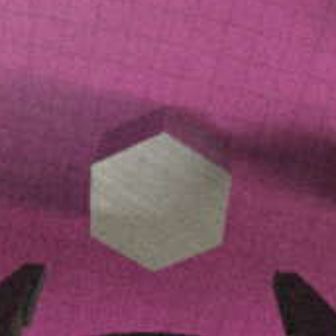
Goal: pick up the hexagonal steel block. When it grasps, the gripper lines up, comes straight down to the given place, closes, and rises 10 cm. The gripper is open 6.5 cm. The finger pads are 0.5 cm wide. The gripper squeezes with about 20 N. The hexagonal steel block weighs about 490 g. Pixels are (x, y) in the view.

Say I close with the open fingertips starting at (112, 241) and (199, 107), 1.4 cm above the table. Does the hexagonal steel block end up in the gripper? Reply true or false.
true
